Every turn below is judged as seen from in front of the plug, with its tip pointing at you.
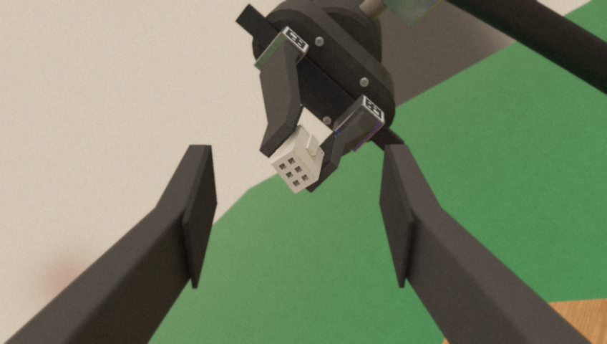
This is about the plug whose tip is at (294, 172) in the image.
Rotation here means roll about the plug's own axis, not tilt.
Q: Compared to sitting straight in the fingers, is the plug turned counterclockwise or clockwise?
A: clockwise
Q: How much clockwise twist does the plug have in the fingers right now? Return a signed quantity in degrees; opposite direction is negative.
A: 12
